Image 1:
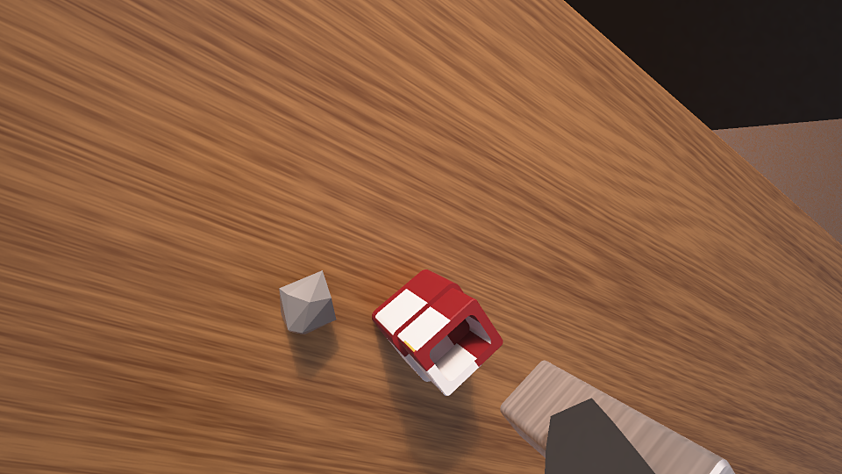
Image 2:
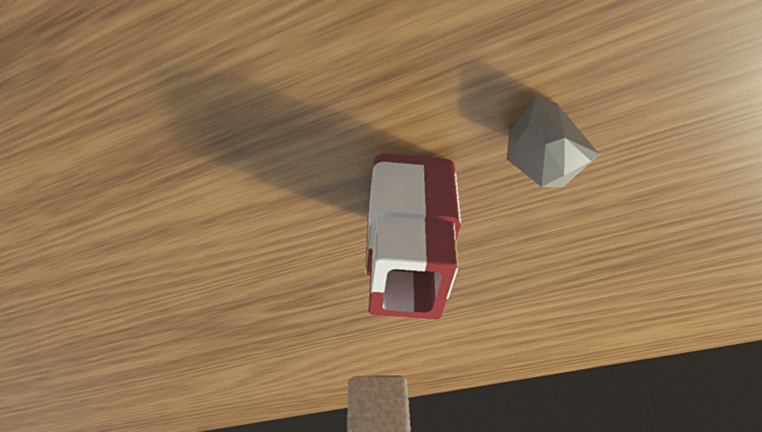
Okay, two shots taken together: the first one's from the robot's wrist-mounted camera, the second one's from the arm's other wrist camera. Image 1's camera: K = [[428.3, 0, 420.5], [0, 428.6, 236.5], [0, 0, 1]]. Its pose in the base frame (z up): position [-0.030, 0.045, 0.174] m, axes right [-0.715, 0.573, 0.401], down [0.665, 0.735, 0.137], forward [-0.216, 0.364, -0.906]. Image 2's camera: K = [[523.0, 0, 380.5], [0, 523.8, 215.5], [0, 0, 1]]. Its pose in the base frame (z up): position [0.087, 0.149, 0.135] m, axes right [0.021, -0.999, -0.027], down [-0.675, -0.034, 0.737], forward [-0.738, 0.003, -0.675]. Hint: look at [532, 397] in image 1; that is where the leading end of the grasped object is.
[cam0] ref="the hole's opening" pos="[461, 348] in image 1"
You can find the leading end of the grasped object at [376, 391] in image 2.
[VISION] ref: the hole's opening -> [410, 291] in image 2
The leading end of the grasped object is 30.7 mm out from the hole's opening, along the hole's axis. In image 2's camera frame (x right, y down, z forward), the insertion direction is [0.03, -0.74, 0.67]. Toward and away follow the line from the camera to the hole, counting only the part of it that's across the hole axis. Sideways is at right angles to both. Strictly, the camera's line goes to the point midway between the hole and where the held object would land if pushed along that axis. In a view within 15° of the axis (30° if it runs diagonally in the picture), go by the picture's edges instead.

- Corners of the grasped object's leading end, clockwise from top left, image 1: [542, 360], [563, 388], [522, 435], [499, 407]
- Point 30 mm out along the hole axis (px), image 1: [509, 384]
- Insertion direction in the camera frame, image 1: [-0.40, -0.14, 0.91]
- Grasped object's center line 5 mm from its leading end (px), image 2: [376, 409]
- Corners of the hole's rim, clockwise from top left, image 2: [387, 268], [443, 272], [431, 313], [380, 309]
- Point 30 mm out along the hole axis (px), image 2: [411, 385]
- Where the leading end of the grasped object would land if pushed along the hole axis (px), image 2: [379, 296]
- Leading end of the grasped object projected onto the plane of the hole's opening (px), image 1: [480, 358]

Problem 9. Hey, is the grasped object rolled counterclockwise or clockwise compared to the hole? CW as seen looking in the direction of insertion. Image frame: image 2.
Counterclockwise

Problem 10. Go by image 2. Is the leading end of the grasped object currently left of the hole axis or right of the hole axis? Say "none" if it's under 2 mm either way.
Left

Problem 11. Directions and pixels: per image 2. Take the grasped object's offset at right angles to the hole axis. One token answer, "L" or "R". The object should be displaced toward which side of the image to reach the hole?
R

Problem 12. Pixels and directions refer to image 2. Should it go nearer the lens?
Yes
